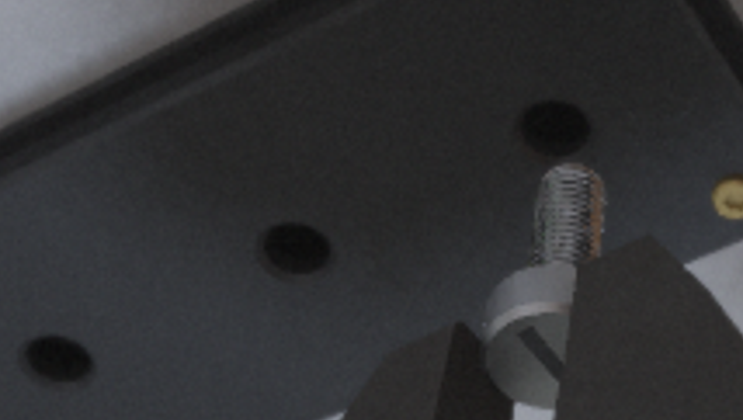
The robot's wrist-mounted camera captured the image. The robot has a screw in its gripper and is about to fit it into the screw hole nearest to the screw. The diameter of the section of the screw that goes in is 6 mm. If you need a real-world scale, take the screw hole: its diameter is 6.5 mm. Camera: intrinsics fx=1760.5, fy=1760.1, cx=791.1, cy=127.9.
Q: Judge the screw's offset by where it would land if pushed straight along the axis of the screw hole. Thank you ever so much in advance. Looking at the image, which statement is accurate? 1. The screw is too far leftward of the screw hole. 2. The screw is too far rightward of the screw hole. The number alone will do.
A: 2
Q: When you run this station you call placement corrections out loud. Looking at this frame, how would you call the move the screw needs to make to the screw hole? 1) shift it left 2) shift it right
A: 1
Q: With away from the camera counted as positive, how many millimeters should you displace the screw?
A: 3 mm
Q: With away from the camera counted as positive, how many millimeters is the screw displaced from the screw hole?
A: -3 mm
